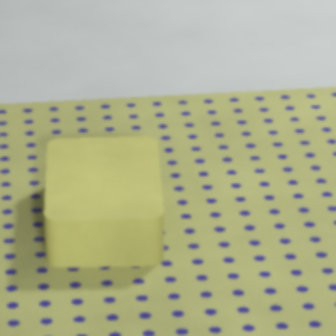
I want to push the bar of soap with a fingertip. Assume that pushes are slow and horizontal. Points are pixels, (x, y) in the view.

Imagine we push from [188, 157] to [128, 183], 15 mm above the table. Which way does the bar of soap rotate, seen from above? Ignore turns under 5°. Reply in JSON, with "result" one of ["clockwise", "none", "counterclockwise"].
{"result": "counterclockwise"}
